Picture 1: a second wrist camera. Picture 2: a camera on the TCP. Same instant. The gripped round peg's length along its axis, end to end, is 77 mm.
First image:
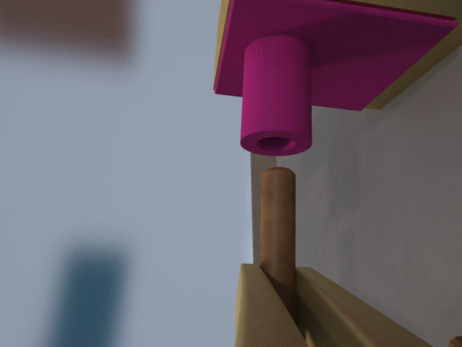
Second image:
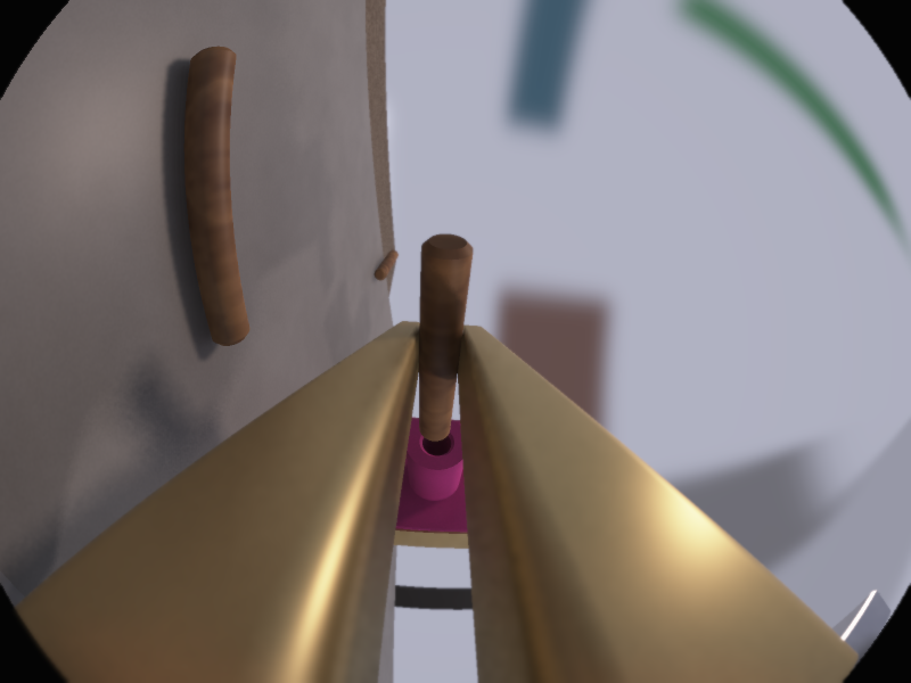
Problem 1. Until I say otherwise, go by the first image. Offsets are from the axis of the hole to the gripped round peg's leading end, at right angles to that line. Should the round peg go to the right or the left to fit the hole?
It should go to the left.
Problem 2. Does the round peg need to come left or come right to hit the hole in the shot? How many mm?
Left, 1.3 mm
